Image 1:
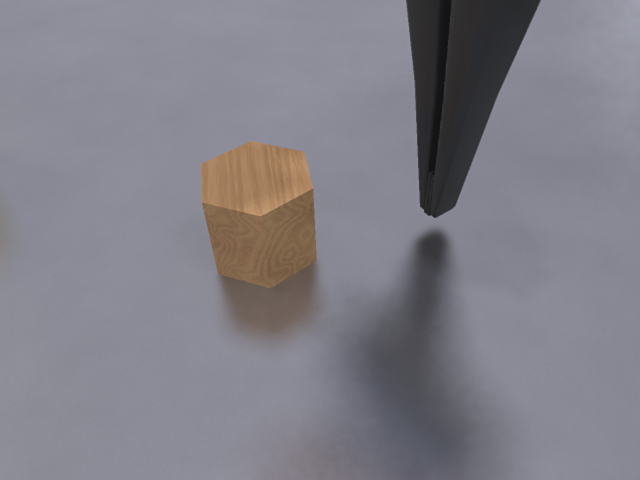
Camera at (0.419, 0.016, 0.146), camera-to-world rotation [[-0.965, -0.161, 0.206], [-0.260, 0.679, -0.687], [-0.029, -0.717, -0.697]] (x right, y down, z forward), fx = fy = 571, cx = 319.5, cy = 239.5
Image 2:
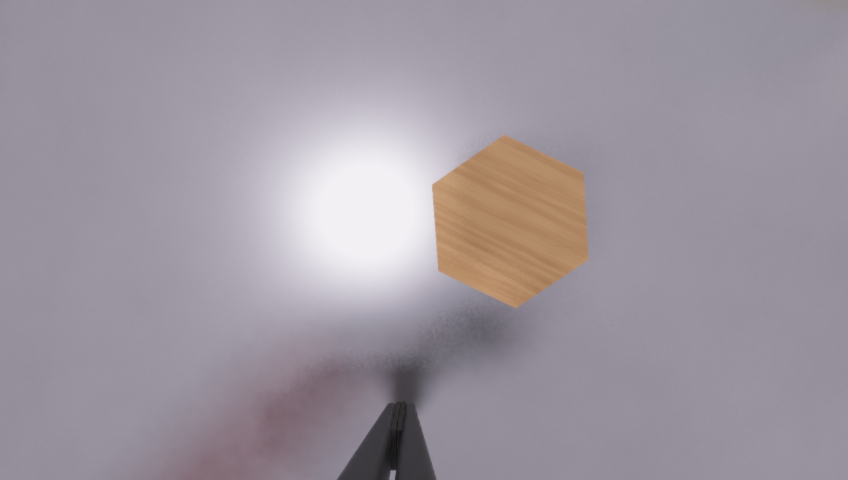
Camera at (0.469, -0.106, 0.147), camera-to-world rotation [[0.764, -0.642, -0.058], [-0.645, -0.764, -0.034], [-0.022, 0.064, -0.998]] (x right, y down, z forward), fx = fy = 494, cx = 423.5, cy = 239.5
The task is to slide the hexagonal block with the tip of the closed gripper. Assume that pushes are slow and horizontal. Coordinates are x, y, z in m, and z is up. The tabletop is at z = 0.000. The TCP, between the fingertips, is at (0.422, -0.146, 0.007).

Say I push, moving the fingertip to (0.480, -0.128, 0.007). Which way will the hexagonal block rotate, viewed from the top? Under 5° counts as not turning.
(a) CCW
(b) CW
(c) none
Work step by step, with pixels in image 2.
The push goes from (401, 419) to (516, 245).
In image 2, it goes mostly up.
The center of mass is at (500, 220). Projected to the push's height, it's at (496, 219).
The push's line passes right of the center of mass.
Pushing up, right of the center of mass, turns it counterclockwise.
Answer: a
